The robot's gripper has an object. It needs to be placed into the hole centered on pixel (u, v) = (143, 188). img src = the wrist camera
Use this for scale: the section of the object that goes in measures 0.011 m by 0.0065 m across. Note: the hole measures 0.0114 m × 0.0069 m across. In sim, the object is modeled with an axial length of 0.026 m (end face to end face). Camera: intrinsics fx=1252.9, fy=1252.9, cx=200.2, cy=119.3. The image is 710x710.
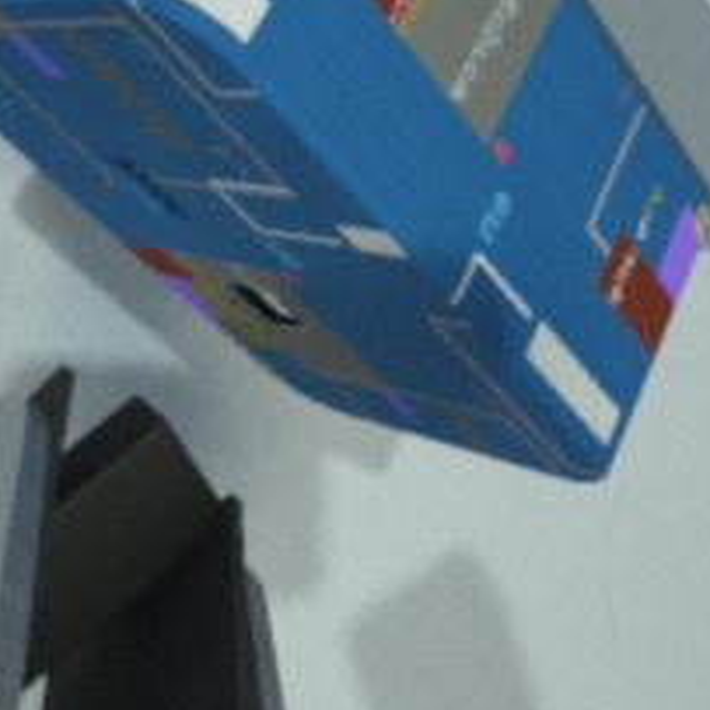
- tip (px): [183, 453]
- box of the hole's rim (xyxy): [89, 154, 196, 222]
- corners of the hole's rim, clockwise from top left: [89, 154], [129, 158], [196, 222], [155, 215]
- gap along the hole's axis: 25 mm
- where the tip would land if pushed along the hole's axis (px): [320, 204]
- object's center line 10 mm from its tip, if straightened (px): [120, 567]

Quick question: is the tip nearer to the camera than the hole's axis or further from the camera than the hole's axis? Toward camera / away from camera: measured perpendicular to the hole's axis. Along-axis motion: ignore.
nearer

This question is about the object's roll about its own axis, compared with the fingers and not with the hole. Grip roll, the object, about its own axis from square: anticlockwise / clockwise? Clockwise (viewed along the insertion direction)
clockwise

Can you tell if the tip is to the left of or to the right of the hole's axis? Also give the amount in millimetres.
right, 15 mm

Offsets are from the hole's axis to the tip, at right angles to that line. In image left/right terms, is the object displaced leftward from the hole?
No

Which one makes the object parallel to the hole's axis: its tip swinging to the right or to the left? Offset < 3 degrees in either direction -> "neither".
left

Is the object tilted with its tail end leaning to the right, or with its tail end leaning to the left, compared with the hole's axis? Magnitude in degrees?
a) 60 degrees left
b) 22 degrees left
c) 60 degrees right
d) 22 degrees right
b
